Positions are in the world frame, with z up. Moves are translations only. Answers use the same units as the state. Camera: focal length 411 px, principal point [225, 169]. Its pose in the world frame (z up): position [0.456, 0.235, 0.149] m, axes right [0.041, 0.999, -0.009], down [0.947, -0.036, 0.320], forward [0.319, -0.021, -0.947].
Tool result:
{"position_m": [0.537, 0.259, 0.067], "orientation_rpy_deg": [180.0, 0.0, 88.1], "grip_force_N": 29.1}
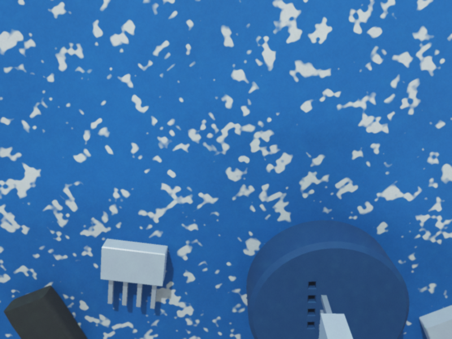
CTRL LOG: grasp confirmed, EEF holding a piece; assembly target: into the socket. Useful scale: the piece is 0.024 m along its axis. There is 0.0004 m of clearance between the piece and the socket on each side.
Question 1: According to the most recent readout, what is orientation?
[180.0, 0.0, 88.1]

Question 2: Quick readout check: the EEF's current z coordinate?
0.067 m
